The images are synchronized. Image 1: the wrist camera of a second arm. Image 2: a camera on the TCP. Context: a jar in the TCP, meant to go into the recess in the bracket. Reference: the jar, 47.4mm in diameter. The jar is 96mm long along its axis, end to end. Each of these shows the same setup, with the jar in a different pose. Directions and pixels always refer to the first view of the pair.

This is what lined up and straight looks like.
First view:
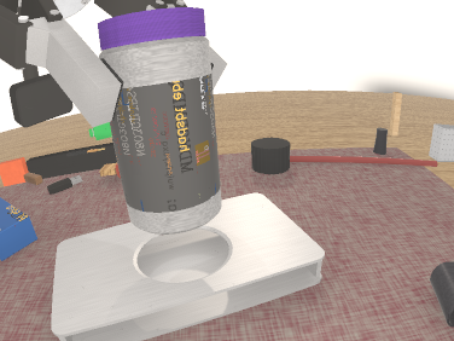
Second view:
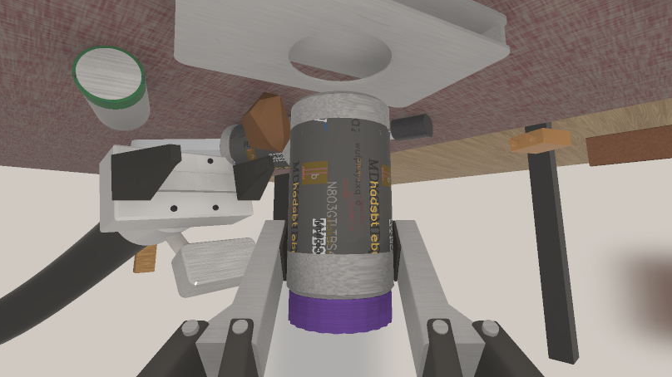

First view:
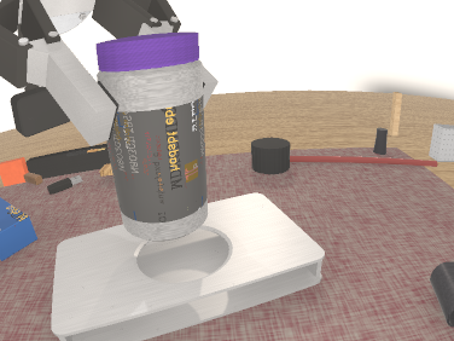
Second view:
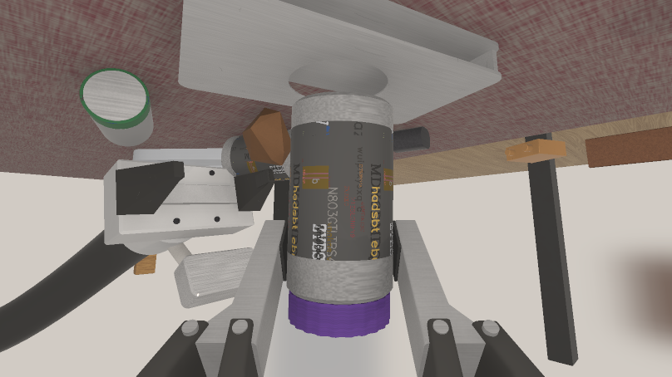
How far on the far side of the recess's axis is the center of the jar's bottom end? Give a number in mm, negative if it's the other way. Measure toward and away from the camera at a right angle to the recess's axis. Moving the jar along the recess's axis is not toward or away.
12.0
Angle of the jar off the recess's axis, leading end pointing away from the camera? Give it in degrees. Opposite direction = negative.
5
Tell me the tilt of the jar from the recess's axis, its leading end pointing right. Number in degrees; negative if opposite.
-2
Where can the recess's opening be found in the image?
[182, 250]

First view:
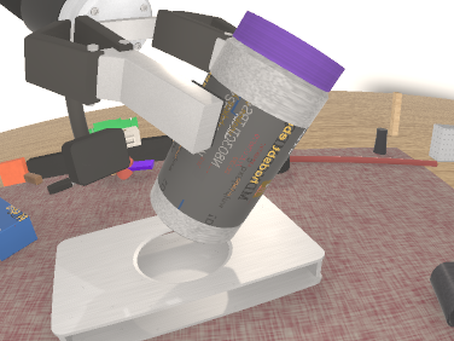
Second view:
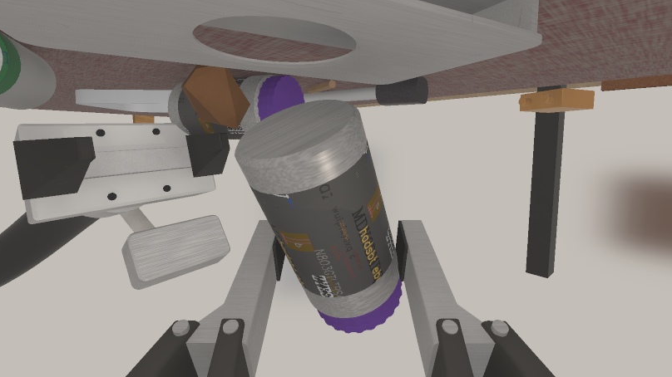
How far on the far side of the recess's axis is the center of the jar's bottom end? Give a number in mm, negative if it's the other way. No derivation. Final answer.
-3.8
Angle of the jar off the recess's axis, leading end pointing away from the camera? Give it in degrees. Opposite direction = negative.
12
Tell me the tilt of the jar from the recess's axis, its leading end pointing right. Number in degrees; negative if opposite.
-30
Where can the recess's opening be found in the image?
[182, 250]
